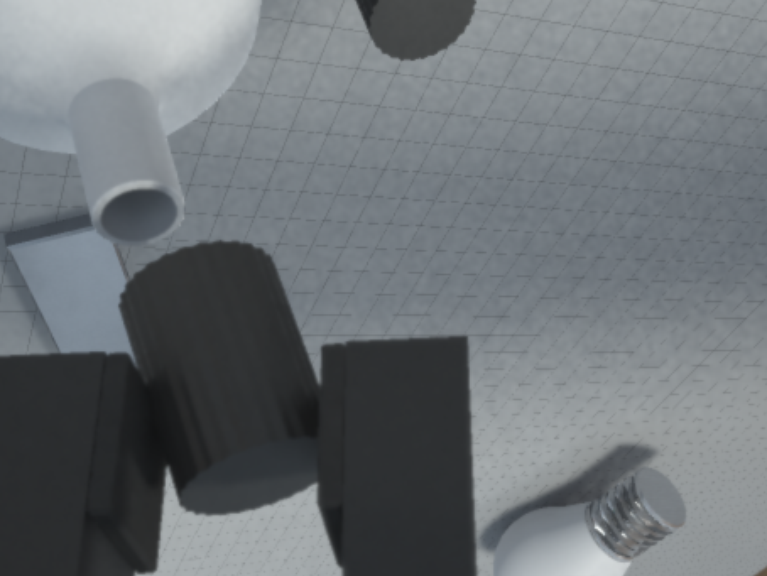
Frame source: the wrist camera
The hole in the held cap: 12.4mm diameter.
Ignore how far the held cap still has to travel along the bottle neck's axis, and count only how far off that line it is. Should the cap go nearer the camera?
Yes

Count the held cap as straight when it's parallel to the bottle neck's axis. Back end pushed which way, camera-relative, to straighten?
Toward the camera.

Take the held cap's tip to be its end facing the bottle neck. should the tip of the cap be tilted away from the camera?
yes

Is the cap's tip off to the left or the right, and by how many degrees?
The left, 3°

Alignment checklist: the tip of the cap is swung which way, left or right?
left

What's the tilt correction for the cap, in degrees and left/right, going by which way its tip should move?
3° right

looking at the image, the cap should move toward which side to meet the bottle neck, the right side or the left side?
the left side

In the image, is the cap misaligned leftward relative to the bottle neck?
No

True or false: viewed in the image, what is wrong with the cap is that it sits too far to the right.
True
